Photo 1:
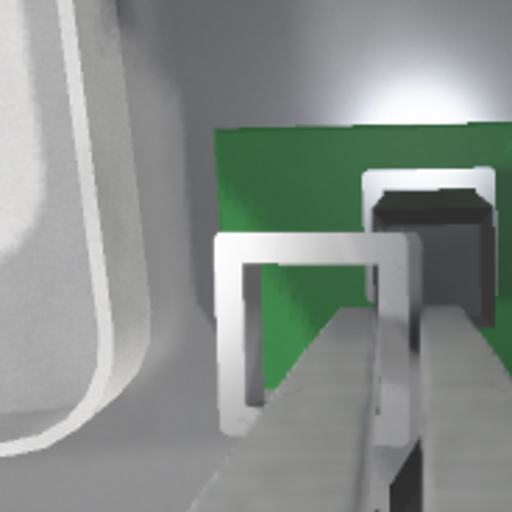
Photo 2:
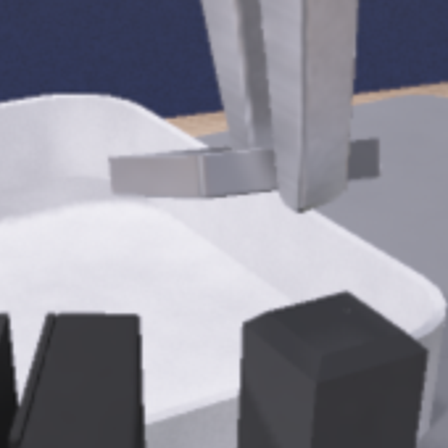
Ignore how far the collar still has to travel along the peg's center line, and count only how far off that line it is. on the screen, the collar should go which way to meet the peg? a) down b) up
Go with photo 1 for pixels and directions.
b

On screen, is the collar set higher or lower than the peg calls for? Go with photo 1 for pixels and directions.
lower

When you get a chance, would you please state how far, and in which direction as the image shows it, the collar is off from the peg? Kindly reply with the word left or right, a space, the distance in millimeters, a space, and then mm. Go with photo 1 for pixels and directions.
left 12.6 mm

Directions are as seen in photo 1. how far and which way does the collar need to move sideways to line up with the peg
12.6 mm right

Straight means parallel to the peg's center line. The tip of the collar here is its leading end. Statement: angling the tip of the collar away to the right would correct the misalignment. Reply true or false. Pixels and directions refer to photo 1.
false

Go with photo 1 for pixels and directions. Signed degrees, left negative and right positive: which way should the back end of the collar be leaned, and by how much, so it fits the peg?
+20°

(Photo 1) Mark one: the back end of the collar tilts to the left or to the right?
left

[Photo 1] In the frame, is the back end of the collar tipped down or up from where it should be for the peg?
up

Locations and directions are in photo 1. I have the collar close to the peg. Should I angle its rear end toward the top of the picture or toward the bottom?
Bottom

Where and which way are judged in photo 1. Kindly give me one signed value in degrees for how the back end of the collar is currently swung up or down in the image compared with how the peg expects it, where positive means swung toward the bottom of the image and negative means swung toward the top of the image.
-4°
